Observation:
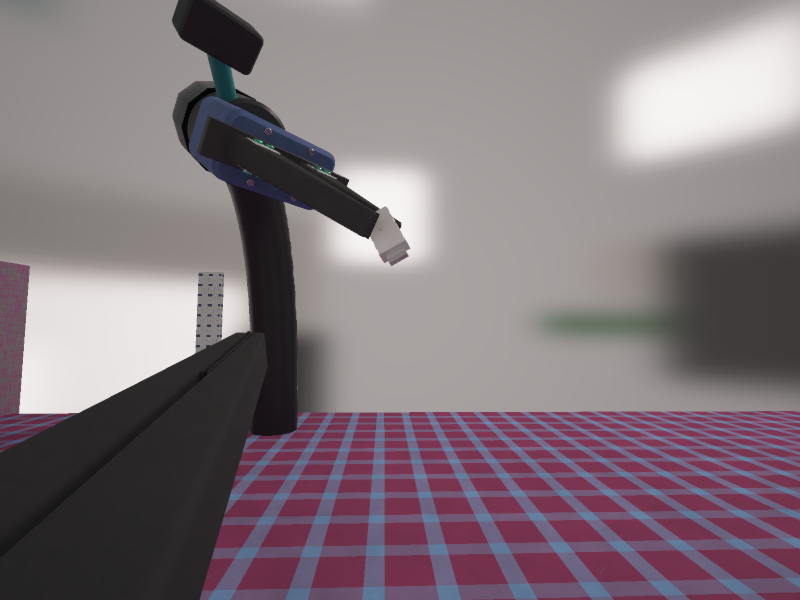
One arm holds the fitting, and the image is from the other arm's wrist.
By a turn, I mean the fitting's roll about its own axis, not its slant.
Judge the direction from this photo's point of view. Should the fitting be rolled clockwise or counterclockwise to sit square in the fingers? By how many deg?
28° counterclockwise
